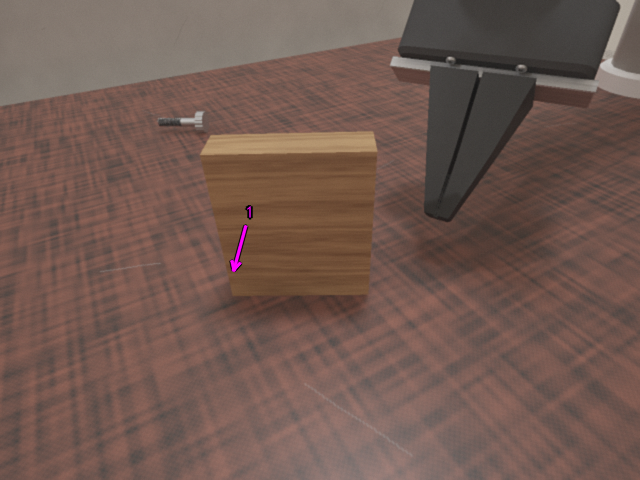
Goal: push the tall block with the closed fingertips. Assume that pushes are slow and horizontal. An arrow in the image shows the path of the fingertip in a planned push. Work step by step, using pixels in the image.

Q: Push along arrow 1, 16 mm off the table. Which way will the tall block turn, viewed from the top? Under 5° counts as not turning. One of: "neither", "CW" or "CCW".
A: Center of mass: (296, 221)
Path: (245, 226) to (233, 269)
Looking along the push, its line passes 32 mm right of the center of mass.
Pushing on the right turns it counterclockwise.
Answer: CCW
